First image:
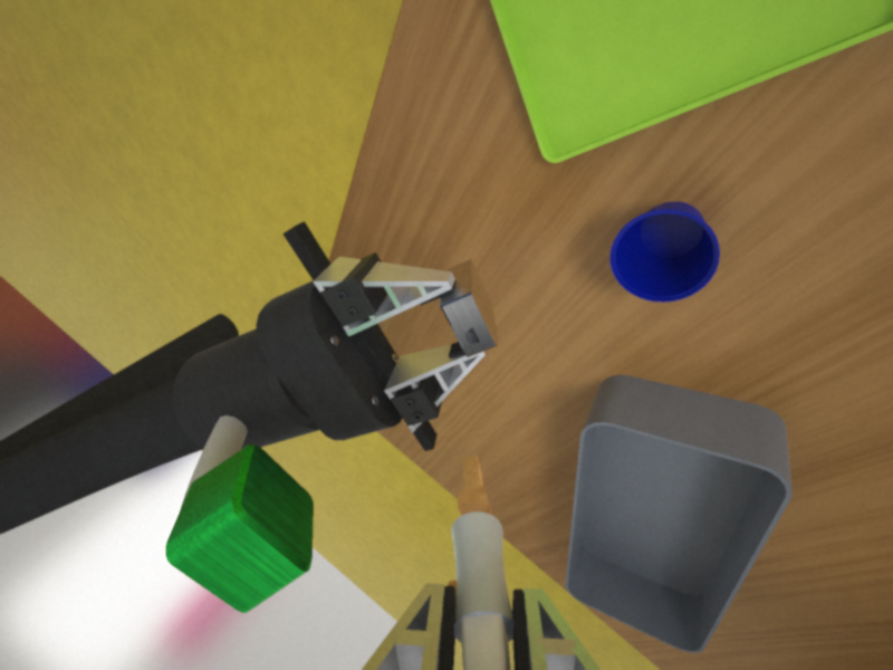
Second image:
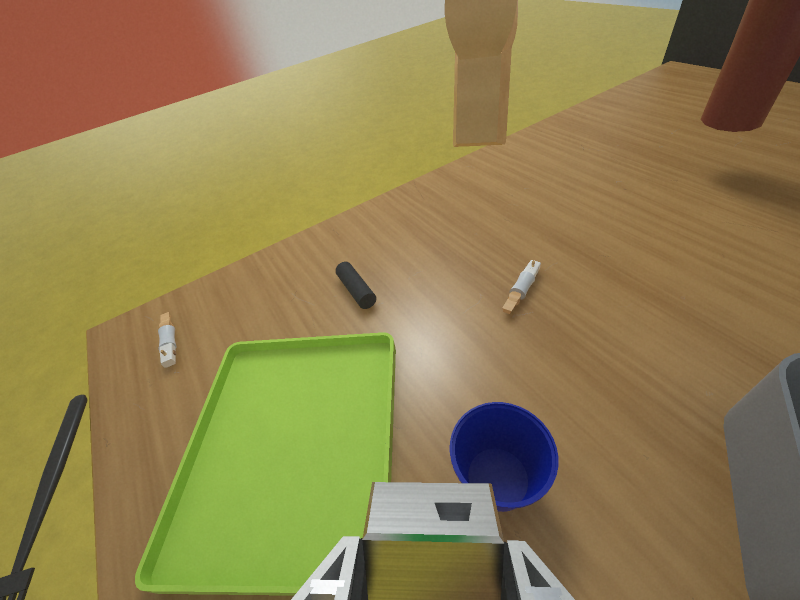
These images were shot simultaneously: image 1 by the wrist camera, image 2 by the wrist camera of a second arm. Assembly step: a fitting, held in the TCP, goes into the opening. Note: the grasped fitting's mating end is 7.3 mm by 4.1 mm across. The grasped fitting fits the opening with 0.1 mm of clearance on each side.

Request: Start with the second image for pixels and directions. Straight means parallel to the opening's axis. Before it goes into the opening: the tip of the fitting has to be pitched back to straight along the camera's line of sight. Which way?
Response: Away from the lens

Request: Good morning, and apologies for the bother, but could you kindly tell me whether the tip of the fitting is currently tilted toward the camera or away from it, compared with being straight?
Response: Toward

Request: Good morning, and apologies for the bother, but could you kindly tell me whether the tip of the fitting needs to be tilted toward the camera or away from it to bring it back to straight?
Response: Away

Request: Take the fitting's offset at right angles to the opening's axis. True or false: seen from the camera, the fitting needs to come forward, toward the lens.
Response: False

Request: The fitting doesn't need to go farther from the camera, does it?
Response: Yes, it does.

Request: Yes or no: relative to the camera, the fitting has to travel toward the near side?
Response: No

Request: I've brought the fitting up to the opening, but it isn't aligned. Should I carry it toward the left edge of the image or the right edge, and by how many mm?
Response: The left edge, 3.0 mm

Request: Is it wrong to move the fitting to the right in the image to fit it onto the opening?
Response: Yes

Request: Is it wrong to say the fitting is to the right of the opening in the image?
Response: No
